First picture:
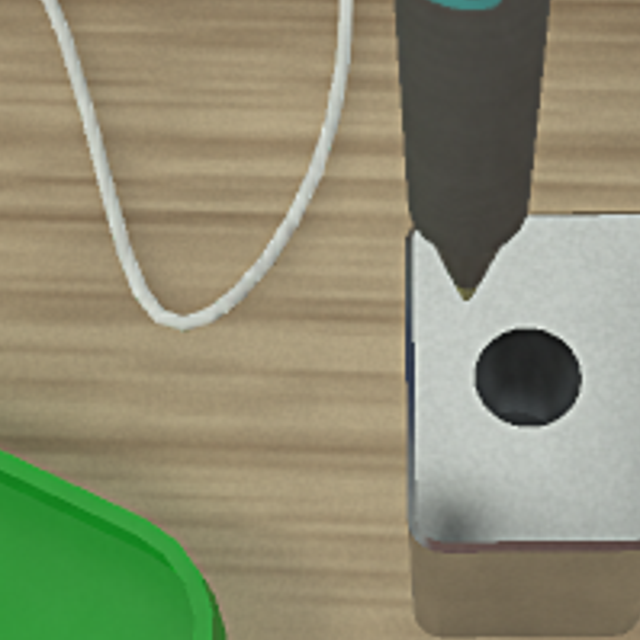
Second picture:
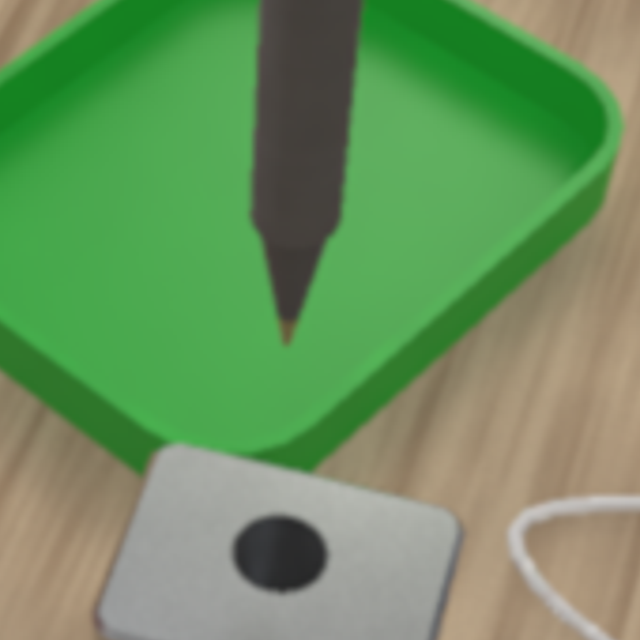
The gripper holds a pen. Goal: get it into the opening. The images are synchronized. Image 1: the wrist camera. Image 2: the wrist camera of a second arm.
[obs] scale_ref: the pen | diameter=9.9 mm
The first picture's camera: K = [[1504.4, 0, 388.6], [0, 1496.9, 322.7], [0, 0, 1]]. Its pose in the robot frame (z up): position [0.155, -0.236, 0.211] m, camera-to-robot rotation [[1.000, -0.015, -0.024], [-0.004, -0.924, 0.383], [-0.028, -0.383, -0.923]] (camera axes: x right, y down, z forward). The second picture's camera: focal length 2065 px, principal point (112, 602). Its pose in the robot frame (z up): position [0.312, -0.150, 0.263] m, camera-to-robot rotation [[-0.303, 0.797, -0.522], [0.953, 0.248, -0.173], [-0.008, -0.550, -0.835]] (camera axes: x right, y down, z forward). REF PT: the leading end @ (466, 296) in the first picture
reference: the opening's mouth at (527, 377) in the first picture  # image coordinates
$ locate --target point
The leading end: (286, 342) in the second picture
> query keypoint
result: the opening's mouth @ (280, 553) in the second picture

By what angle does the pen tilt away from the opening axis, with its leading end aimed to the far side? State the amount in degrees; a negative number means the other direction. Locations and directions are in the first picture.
1
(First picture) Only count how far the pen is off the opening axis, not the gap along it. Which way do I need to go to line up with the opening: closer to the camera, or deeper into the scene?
Deeper into the scene.
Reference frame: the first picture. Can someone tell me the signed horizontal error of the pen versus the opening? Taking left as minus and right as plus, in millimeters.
-7.1 mm
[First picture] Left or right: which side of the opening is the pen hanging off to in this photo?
left
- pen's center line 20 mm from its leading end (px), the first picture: (468, 203)
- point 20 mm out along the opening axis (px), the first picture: (539, 308)
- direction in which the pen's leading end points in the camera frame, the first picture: [0.04, 0.37, 0.93]
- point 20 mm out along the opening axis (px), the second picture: (290, 456)
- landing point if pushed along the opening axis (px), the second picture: (271, 500)
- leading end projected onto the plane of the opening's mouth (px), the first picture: (461, 404)
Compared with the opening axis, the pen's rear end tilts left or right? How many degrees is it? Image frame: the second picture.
left, 1 degree
